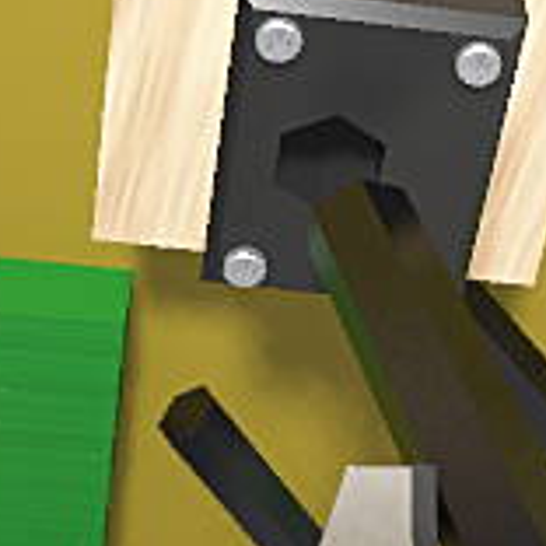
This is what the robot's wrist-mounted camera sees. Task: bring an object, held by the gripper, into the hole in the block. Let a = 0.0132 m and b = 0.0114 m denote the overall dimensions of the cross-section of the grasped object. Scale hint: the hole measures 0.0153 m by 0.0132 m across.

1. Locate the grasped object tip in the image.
(355, 217)
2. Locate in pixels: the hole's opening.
(329, 164)
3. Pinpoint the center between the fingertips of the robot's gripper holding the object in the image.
(519, 499)
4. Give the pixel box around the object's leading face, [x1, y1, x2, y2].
[308, 177, 402, 255]
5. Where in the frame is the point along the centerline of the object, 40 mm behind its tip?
(500, 513)
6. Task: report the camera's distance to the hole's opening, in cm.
17.8 cm
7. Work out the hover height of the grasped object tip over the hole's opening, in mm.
12 mm
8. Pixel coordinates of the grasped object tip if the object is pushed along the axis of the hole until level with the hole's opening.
(354, 154)
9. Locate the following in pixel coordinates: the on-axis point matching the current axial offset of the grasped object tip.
(328, 227)
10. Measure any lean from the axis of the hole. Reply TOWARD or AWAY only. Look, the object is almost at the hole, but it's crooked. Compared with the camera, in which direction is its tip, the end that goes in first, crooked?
TOWARD
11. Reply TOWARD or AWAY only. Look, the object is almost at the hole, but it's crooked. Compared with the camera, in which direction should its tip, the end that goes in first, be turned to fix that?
AWAY
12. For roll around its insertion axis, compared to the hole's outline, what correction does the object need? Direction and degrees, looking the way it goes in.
Clockwise 6°
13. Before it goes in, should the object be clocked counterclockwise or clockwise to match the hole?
clockwise
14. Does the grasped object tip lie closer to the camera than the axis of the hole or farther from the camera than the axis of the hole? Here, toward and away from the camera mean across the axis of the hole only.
Closer
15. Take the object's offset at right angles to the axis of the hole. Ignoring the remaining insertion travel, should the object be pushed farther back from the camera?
Yes.
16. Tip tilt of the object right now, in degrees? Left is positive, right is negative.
+20°
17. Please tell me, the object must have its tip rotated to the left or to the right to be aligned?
To the right.
